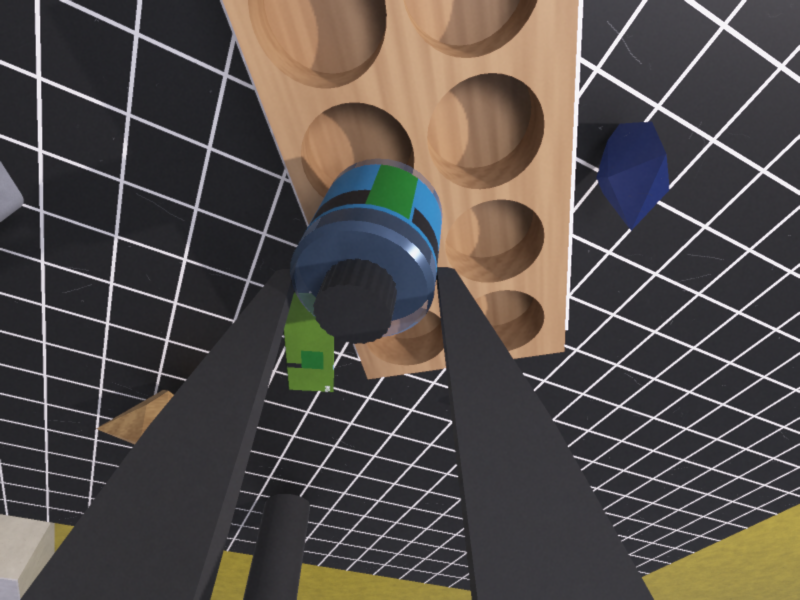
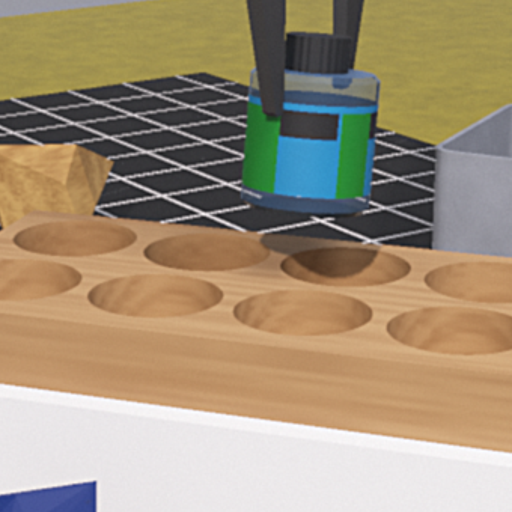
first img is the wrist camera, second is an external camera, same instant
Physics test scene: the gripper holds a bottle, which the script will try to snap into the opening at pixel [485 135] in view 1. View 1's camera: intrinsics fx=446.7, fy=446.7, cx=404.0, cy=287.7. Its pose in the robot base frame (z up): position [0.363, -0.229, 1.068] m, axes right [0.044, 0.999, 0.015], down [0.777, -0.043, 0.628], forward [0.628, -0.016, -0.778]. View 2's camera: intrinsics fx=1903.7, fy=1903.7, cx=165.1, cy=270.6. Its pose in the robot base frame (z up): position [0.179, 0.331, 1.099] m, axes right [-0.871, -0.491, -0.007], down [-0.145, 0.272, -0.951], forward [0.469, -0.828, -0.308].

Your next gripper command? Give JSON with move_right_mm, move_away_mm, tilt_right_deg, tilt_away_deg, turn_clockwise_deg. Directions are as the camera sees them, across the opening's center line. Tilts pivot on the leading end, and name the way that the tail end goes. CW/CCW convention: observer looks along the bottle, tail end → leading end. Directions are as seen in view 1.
{"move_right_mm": 42.7, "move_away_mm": -12.8, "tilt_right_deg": 7, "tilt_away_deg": 2, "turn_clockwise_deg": 0}

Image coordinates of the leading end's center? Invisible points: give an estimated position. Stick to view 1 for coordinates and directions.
(384, 212)

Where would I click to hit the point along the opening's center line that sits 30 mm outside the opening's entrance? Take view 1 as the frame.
(499, 168)

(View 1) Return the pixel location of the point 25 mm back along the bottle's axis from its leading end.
(373, 248)

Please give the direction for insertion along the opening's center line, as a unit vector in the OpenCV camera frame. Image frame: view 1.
[-0.01, -0.63, 0.78]

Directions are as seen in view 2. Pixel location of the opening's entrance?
(302, 312)

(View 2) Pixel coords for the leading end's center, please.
(304, 207)

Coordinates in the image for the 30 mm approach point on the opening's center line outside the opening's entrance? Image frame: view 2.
(304, 223)

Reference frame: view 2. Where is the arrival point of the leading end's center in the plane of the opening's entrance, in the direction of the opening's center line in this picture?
(303, 269)

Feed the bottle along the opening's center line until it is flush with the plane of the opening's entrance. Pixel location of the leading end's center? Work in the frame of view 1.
(385, 185)

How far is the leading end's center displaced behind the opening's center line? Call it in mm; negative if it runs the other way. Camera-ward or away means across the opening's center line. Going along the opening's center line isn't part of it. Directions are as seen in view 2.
+44.6

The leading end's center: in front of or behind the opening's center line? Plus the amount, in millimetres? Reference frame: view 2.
44.6 mm behind

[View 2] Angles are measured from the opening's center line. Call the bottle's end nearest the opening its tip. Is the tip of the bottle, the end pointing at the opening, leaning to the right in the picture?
No

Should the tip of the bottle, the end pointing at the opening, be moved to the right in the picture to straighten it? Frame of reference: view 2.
Yes
